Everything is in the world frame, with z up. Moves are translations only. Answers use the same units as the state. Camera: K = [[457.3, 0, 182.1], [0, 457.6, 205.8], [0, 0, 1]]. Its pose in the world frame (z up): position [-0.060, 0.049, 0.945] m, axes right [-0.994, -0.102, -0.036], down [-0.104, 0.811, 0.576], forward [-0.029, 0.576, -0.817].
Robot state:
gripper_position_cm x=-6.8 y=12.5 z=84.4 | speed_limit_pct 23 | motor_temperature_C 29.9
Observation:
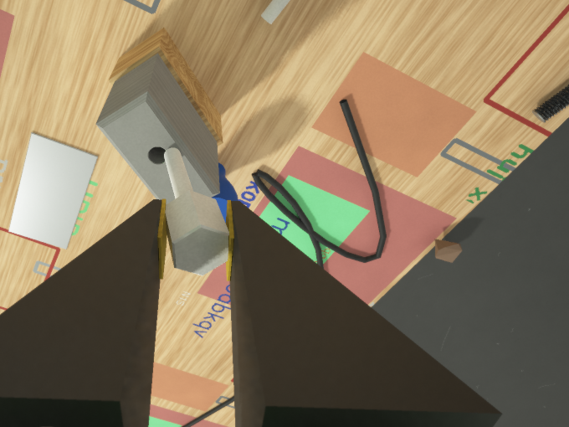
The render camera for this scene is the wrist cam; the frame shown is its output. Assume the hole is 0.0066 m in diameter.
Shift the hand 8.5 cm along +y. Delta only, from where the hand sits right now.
x=0.0 y=8.5 z=0.0
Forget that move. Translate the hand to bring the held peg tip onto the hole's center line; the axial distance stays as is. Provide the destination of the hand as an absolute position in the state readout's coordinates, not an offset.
x=-6.3 y=12.6 z=84.4
